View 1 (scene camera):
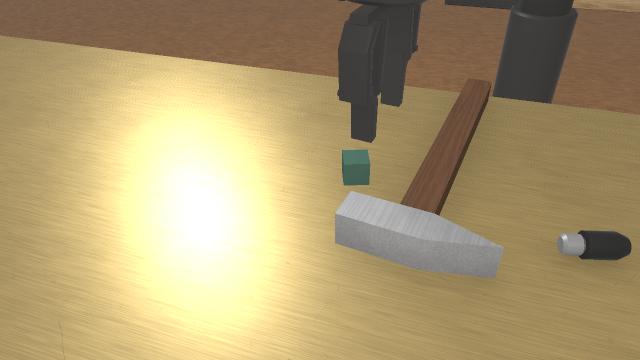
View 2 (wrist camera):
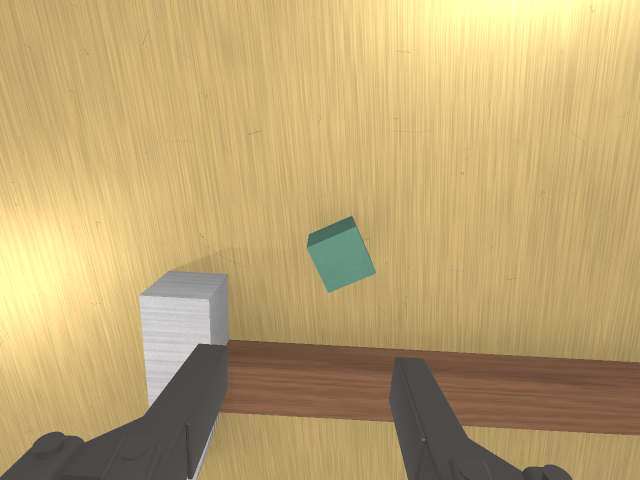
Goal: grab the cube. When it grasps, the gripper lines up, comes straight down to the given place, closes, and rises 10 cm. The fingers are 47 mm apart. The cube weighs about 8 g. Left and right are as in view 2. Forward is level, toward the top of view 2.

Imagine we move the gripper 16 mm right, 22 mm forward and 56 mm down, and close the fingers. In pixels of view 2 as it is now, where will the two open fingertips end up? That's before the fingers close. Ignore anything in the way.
(296, 241) and (407, 248)

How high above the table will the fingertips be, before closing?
8 mm

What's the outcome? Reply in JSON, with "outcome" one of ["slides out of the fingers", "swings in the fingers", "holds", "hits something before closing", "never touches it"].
{"outcome": "holds"}
